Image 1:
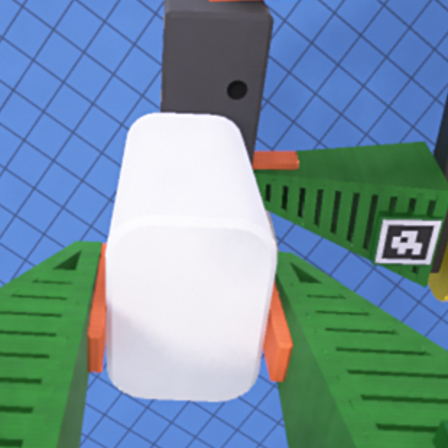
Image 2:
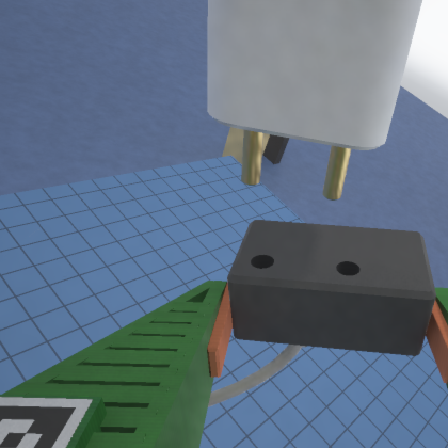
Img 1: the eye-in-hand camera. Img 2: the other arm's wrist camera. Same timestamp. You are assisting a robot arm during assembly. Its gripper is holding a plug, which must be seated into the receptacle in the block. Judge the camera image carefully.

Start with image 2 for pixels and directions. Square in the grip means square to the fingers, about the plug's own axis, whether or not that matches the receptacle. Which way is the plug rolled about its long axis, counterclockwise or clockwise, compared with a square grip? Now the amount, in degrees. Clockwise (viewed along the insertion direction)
counterclockwise, 1°
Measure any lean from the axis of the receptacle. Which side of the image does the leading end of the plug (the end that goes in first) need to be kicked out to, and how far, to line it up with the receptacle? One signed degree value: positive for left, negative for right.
-7°
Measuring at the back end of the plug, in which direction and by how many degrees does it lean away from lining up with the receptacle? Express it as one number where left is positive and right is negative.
-7°
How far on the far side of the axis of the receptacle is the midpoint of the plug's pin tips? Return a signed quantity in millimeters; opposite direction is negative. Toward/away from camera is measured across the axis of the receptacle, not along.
14.1
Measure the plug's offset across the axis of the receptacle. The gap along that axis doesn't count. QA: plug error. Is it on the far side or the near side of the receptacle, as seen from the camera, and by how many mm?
Far side, 14.1 mm
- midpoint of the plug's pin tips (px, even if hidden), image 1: [180, 160]
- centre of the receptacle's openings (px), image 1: [232, 124]
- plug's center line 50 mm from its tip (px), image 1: [184, 273]
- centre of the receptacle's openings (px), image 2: [305, 264]
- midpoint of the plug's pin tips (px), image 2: [290, 189]
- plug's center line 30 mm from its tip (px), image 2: [310, 46]
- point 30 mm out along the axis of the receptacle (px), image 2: [308, 128]
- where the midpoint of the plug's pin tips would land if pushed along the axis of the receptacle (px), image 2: [290, 230]
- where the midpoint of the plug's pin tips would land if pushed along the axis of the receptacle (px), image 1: [179, 139]
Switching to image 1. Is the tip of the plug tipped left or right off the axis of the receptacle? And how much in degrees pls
left, 1°
